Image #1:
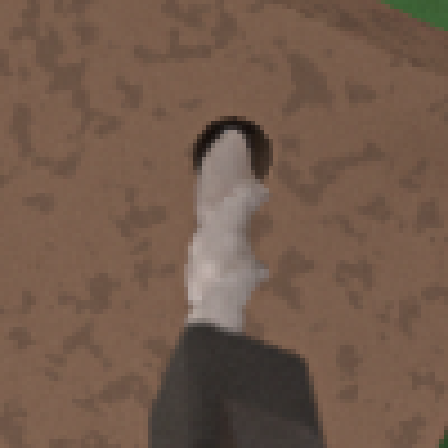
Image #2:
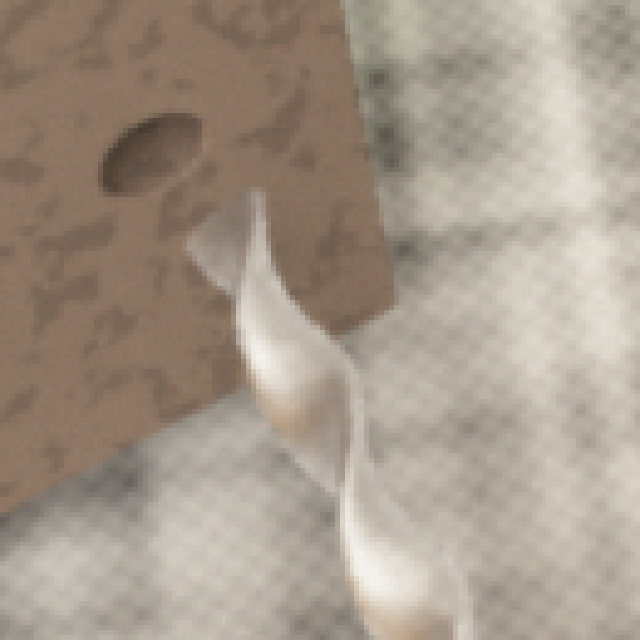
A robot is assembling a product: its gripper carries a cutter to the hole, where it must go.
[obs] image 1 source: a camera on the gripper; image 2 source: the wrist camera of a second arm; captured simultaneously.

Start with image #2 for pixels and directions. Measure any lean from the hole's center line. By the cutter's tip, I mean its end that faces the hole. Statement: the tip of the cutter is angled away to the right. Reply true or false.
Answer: true
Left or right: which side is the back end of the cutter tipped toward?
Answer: Left
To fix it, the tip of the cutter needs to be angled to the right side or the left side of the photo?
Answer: It needs to be angled to the left side.
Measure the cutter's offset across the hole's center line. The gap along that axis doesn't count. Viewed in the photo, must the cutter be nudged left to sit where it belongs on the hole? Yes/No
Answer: Yes
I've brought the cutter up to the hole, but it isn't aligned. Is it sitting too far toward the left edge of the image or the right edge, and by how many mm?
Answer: The right edge, 1.2 mm
